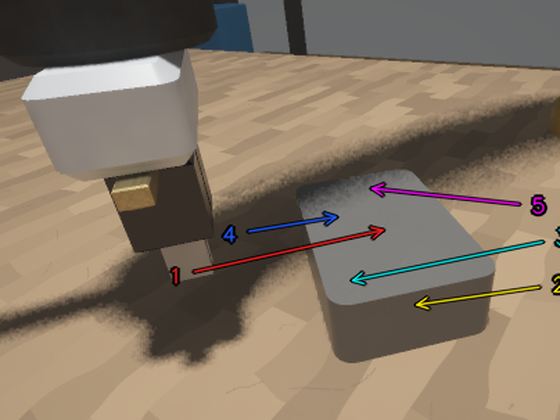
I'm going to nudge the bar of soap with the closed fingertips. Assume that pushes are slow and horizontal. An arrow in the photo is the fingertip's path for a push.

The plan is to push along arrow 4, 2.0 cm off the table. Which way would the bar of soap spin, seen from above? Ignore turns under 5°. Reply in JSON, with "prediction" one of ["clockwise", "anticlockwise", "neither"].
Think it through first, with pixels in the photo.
The push goes from (248, 231) to (336, 216).
In the photo, it goes mostly right.
The center of mass is at (380, 248). Projected to the push's height, it's at (379, 232).
The push's line passes above the center of mass.
Pushing right, above the center of mass, turns it clockwise.
Answer: {"prediction": "clockwise"}
